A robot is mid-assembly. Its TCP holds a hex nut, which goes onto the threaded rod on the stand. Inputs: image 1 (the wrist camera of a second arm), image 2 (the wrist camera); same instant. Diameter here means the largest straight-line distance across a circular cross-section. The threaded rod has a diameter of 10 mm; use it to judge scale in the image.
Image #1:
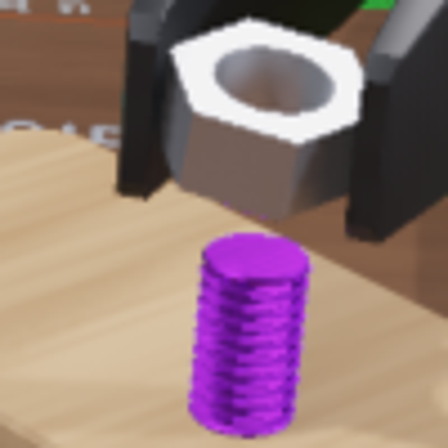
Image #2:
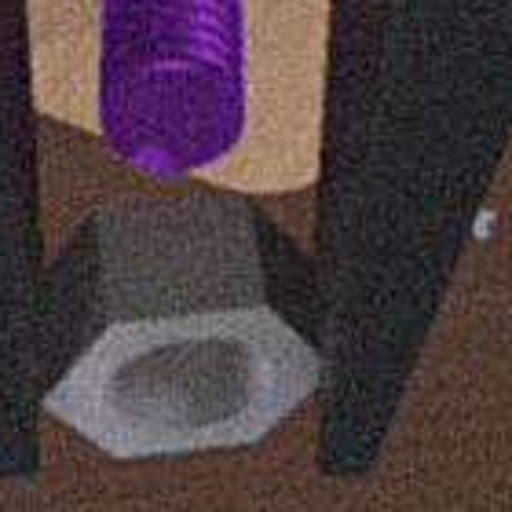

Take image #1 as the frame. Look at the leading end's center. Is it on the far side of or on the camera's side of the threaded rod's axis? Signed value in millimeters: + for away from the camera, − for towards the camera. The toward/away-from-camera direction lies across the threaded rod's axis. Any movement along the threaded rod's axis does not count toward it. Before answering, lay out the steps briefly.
Image #1: leading end at [255, 161], threaded rod at [256, 255]
Image #2: leading end at [169, 271], threaded rod at [172, 121]
Let g be the gap along the axis, d the offset away from image #1's camera, and s the offset to the right in image #1
s ≈ -0.8 mm
In image #1 it looks 8.0 mm out along the axis: 0.9 g + 0.43 d = 8.0
In image #2 it looks 9.2 mm out along the axis: 0.7 g - 0.7 d - 0.17 s = 9.2
Solving: g = 10.2 mm, d = -2.7 mm
=> -2.7

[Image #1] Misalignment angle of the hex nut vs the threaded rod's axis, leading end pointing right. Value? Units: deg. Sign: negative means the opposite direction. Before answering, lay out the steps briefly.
Leading end at [255, 161]
10 mm back along its center line: [277, 65]
If it were straight, that would be at [266, 54]
The difference has a component of 12.0 px right
At about 11.83 px/mm, that's 12.0 / 11.83 = 1.0 mm
Its back end leans asin(1.0 / 10) = 6° that way, so its leading end points left
=> -6

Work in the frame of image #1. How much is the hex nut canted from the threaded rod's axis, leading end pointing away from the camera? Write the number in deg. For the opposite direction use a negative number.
10

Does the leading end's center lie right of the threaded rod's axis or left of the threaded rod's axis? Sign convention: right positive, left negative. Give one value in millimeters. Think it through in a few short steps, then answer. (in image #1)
Leading end at [255, 161], threaded rod at [256, 255]
Gap along the axis ≈ 10.3 mm
Pushed straight on, it lands at [245, 267]
Its miss has a component of 9.6 px left
Scale that way ≈ 11.33 px/mm
Offset = 9.6 / 11.33 = 0.8 mm
=> -0.8
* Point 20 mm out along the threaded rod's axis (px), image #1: [277, 46]
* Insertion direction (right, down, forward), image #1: [-0.02, 0.87, 0.50]
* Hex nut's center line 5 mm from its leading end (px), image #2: [180, 338]
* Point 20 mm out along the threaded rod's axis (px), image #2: [171, 361]
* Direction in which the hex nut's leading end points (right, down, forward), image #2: [-0.14, -0.93, 0.35]
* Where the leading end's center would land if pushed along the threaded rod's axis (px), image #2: [169, 154]

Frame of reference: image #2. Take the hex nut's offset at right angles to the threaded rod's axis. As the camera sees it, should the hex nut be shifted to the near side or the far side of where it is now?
the near side

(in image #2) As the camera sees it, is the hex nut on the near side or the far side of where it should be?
the far side
